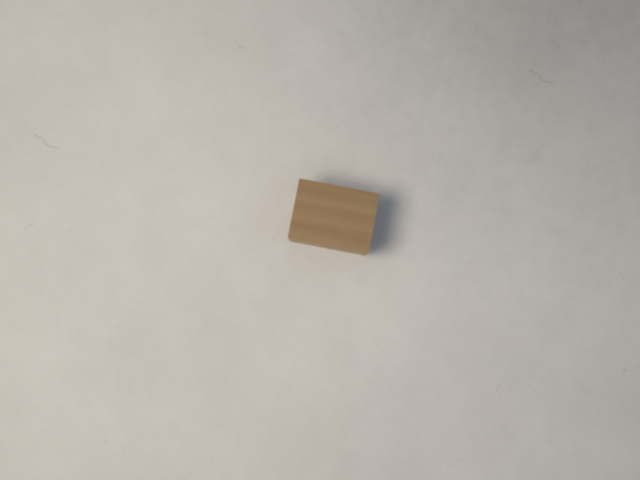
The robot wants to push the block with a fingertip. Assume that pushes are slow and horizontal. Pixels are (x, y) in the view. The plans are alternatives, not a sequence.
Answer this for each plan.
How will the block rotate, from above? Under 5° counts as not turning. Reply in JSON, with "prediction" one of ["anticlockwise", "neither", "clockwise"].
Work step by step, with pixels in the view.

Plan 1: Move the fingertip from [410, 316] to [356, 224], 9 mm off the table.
Center of mass: [333, 218]
Looking along the push, its line passes 6 mm right of the center of mass.
Pushing on the right turns it counterclockwise.
Answer: {"prediction": "anticlockwise"}

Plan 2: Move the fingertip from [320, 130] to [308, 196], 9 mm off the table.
Center of mass: [333, 218]
Looking along the push, its line passes 10 mm right of the center of mass.
Pushing on the right turns it counterclockwise.
Answer: {"prediction": "anticlockwise"}

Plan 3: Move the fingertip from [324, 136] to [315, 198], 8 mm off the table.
Center of mass: [333, 218]
Looking along the push, its line passes 7 mm right of the center of mass.
Pushing on the right turns it counterclockwise.
Answer: {"prediction": "anticlockwise"}
